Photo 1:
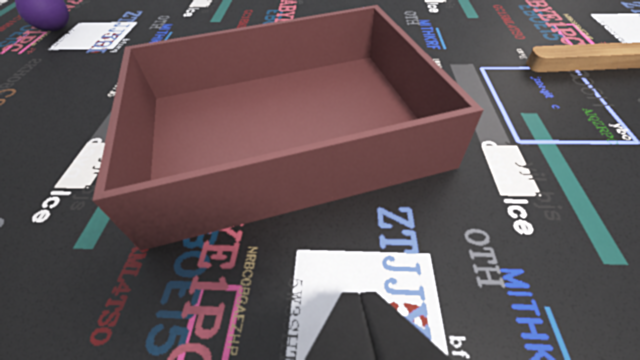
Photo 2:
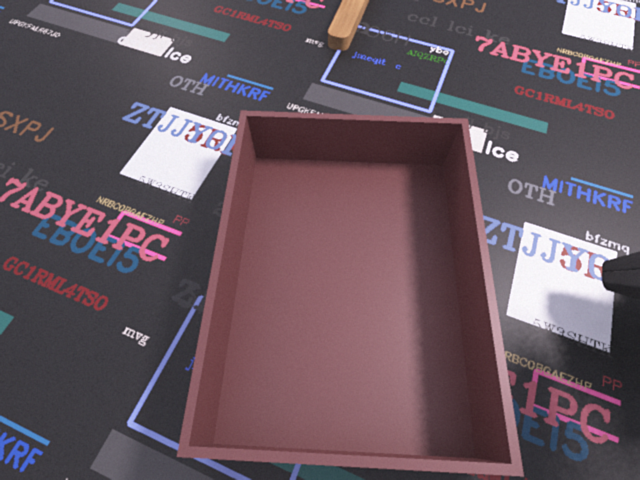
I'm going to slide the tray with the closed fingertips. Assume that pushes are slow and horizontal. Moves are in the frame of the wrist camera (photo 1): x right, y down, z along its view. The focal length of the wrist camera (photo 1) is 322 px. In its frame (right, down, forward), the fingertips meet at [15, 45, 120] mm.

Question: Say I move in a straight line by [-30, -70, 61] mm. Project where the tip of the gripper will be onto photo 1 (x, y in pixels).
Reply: [292, 135]

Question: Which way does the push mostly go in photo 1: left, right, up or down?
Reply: up

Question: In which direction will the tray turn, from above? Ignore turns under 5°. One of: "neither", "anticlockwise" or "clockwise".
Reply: neither

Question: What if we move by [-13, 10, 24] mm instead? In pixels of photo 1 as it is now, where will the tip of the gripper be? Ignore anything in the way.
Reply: [322, 304]
